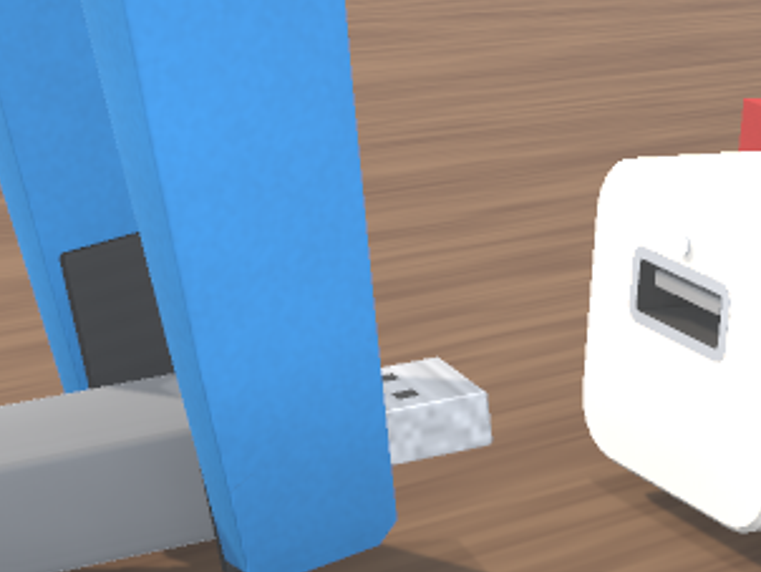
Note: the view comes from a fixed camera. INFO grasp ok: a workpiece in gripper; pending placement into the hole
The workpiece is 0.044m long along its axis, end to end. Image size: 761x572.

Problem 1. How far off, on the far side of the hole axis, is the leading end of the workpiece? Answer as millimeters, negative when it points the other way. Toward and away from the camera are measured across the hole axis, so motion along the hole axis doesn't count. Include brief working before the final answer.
Leading end at (466, 399), hole at (678, 303)
Gap along the axis ≈ 20.4 mm
Pushed straight in, it lands at (672, 374)
Its miss has a component of 14.6 px further from the camera
Scale that way ≈ 6.66 px/mm
Offset = 14.6 / 6.66 = 2.2 mm
So: 2.2

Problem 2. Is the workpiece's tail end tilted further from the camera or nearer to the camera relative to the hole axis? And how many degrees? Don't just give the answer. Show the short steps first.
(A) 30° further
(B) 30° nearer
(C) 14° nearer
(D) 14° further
If it were straight, the workpiece would be seen about 60° from end-on
It's seen about 74° from end-on
Its tail end leans 74 - 60 = 14° further from the camera, so its leading end points nearer to the camera
So: D

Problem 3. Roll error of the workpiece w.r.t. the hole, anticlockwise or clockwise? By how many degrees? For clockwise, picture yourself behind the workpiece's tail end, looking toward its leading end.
Anticlockwise, 5°

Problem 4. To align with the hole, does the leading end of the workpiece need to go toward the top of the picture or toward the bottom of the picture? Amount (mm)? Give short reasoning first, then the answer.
Leading end at (466, 399), hole at (678, 303)
Gap along the axis ≈ 20.4 mm
Pushed straight in, it lands at (672, 374)
Its miss has a component of 69.7 px toward the bottom of the picture
Scale that way ≈ 11.73 px/mm
Offset = 69.7 / 11.73 = 5.9 mm
So: Up, 5.9 mm

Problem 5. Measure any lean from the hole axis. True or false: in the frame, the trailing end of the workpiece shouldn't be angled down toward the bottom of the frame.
True

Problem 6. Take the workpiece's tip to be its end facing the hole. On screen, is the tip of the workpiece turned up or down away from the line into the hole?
up

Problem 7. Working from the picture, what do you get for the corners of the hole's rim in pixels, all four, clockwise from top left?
(640, 257), (723, 296), (717, 350), (636, 309)

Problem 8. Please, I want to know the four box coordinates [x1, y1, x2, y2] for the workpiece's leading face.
[439, 355, 494, 445]

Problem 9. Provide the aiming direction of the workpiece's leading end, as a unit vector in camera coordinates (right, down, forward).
[0.90, -0.20, 0.39]
